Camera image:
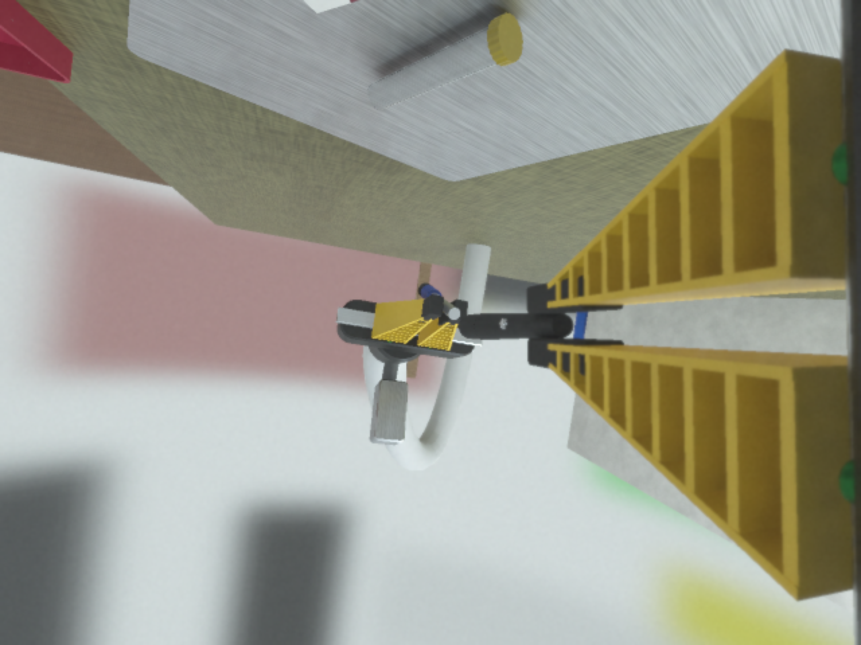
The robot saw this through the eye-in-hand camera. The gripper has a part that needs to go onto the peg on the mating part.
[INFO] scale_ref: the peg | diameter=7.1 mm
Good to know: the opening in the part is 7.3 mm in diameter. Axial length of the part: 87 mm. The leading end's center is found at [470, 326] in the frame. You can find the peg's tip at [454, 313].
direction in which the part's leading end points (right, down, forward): [-0.23, 0.01, 0.97]
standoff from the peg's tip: 29.0 mm
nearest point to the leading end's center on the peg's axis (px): [470, 326]
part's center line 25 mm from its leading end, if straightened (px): [487, 340]
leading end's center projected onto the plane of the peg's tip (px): [454, 313]

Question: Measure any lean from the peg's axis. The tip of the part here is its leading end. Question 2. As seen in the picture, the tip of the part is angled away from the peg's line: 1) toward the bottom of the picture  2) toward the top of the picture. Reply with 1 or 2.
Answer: 1

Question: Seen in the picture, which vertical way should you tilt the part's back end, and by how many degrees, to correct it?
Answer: Down, 15°
